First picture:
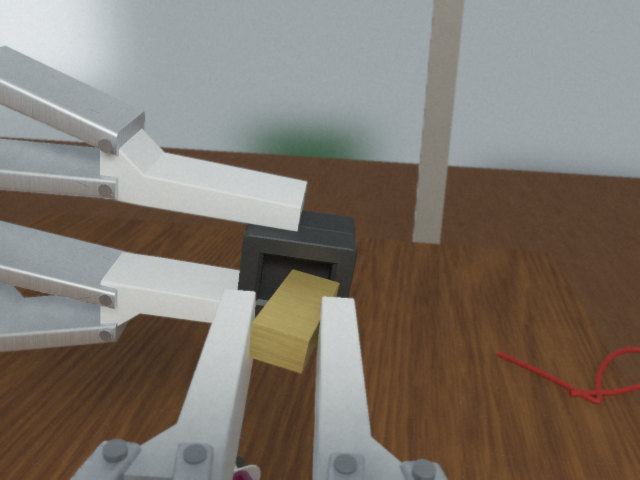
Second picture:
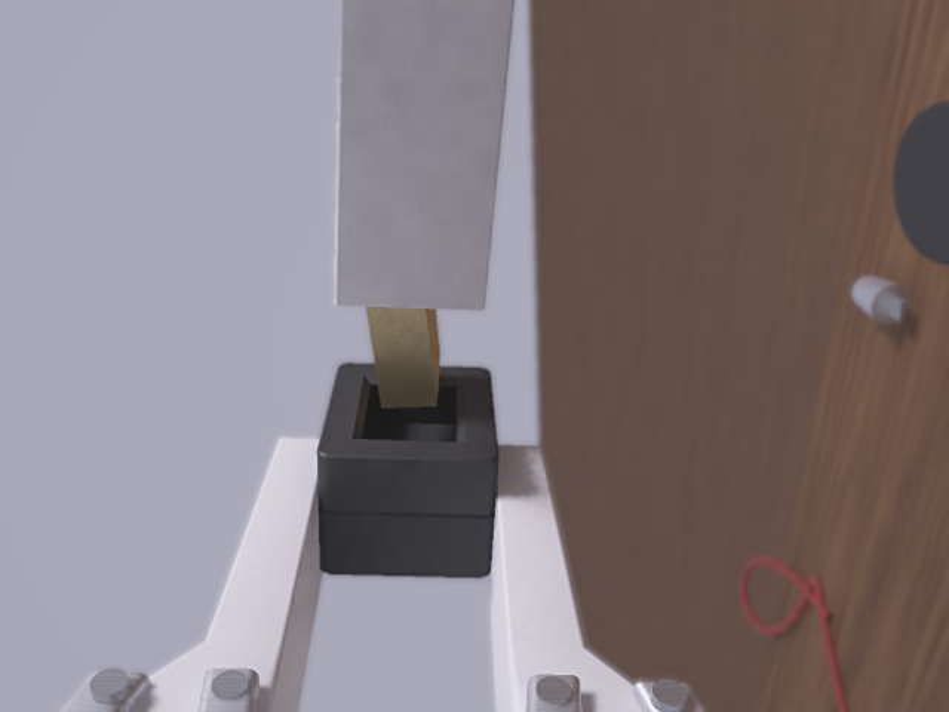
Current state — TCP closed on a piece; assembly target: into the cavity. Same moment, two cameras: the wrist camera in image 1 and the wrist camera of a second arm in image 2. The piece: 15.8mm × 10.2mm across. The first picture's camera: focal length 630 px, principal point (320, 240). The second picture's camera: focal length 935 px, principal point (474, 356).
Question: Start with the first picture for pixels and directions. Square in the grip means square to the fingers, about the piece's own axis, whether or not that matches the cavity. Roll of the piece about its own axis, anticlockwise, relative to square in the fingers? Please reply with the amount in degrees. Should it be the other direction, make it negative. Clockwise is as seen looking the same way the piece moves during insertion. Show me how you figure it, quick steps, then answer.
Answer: Across its tip, its midline runs from (289, 283) to (336, 297)
Square in the fingers, that would run from (289, 286) to (336, 294)
So it's rolled about 8° clockwise
So: -8
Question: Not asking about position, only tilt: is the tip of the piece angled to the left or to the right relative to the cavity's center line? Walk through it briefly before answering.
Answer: Tip at (312, 290)
30 mm back along its center line: (287, 330)
If it were straight, that would be at (310, 345)
The difference has a component of 23.8 px to the left
At about 3.58 px/mm, that's 23.8 / 3.58 = 6.6 mm
Its rear end leans asin(6.6 / 30) = 13° that way, so its tip points to the right
So: right
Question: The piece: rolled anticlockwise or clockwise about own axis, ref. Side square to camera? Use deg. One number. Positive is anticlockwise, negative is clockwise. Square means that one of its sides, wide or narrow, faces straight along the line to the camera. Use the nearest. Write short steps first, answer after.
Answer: Across its tip, its midline runs from (289, 283) to (336, 297)
Square to the camera, that would run from (292, 277) to (333, 303)
So it's rolled about 17° anticlockwise
So: 17
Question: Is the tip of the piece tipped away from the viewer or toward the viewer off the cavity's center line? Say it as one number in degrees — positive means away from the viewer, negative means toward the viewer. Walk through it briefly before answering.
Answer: Tip at (312, 290)
30 mm back along its center line: (287, 330)
If it were straight, that would be at (310, 345)
The difference has a component of 11.5 px toward the viewer
At about 2.94 px/mm, that's 11.5 / 2.94 = 3.9 mm
Its rear end leans asin(3.9 / 30) = 7° that way, so its tip points away from the viewer
So: 7
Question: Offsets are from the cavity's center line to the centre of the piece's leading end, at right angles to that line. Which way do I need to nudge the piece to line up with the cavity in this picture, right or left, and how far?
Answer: Left, 6.0 mm
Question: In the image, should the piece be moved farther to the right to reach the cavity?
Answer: No
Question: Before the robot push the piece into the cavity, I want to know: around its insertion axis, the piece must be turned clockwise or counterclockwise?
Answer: Counterclockwise
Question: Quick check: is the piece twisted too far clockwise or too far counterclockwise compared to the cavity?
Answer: clockwise
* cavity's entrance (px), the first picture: (294, 284)
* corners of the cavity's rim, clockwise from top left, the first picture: (263, 256), (333, 266), (324, 310), (257, 301)
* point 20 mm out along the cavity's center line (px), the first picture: (291, 318)
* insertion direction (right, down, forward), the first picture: [0.01, -0.45, 0.89]
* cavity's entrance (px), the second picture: (411, 406)
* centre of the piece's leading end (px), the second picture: (412, 379)
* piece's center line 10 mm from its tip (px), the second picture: (406, 337)
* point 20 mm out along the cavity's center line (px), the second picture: (414, 305)
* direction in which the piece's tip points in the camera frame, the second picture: [0.06, 0.78, 0.62]
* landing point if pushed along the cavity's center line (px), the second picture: (411, 391)
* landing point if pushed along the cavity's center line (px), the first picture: (313, 286)
